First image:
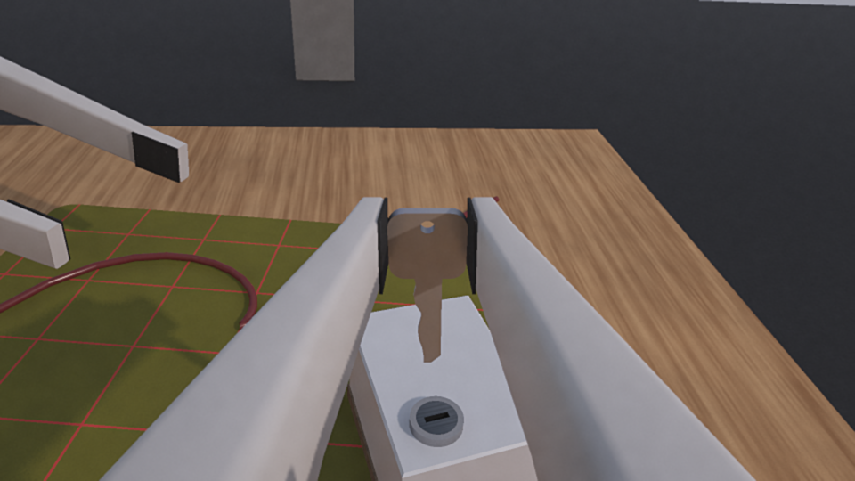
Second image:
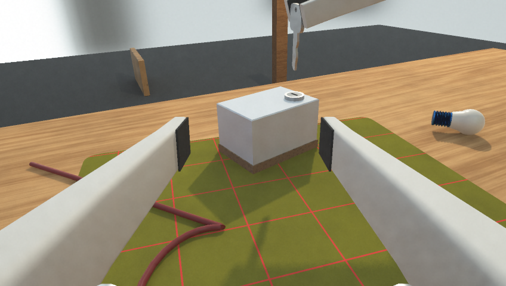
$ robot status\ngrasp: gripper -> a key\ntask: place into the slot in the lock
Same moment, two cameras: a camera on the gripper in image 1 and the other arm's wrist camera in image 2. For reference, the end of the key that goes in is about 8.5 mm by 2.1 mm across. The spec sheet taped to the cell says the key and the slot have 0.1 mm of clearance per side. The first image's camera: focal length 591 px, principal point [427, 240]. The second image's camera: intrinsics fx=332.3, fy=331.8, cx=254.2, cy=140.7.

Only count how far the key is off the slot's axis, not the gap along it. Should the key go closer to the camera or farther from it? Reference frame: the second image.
Farther
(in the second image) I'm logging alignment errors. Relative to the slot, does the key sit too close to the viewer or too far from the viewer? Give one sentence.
It sits too close to the viewer.
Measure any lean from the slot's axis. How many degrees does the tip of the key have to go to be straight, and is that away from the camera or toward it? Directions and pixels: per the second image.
3.1°, toward the camera
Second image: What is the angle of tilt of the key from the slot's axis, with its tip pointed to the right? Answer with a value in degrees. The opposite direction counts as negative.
-0.7
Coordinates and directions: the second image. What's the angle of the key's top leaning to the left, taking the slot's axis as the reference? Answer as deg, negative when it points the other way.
-0.7
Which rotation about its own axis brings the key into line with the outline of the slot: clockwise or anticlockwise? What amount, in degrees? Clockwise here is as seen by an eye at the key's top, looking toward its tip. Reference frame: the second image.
18.7° anticlockwise
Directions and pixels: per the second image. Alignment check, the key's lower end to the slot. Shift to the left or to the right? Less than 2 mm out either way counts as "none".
none
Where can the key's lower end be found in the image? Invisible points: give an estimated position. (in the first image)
[427, 360]
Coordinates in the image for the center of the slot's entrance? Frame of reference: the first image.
[436, 417]
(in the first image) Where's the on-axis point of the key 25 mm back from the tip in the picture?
[427, 299]
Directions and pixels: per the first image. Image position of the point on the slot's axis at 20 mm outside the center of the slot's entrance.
[440, 376]
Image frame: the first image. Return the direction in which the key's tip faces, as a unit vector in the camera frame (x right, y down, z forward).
[0.00, 0.84, 0.55]
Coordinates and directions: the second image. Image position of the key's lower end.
[294, 70]
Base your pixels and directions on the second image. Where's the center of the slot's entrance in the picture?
[294, 94]
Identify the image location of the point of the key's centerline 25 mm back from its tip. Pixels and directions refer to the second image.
[296, 42]
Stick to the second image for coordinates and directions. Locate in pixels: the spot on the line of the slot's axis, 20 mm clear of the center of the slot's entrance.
[294, 73]
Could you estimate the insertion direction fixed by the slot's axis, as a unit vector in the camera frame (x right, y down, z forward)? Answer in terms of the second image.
[0.02, 0.90, 0.45]
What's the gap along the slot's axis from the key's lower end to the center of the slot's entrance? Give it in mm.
25 mm
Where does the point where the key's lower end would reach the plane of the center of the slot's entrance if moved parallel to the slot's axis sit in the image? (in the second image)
[294, 96]
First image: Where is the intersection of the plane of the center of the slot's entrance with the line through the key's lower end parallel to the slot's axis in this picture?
[423, 411]
